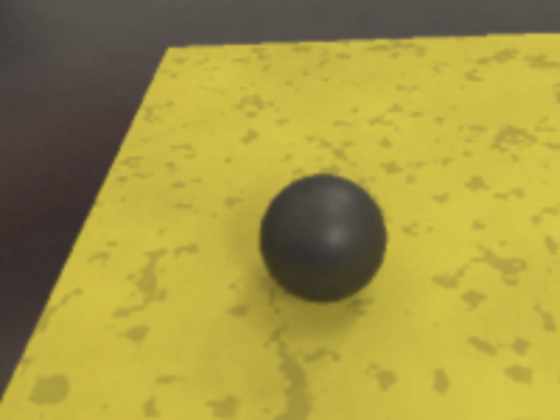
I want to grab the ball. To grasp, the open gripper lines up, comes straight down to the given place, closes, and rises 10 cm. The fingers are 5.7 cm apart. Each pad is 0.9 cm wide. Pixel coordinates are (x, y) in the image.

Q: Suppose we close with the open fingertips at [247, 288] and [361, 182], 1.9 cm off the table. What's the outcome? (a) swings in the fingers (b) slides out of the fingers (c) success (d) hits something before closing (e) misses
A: c
